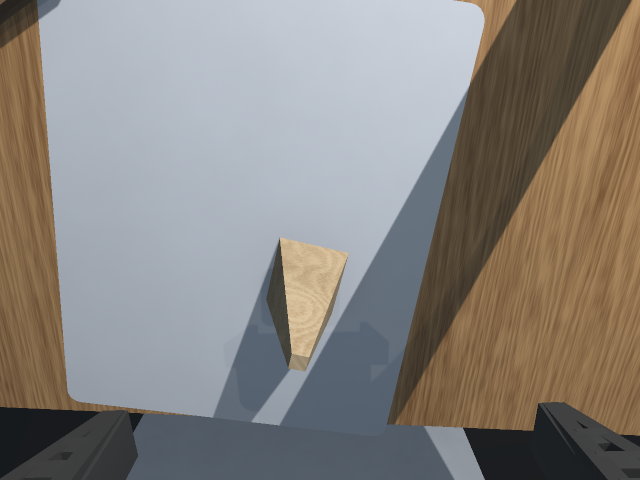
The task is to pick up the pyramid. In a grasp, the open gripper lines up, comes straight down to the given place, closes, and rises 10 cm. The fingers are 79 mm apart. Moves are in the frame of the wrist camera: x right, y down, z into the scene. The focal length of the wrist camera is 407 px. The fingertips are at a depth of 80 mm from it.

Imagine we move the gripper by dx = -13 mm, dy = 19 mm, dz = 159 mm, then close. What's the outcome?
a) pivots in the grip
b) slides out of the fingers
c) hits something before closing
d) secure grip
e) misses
d
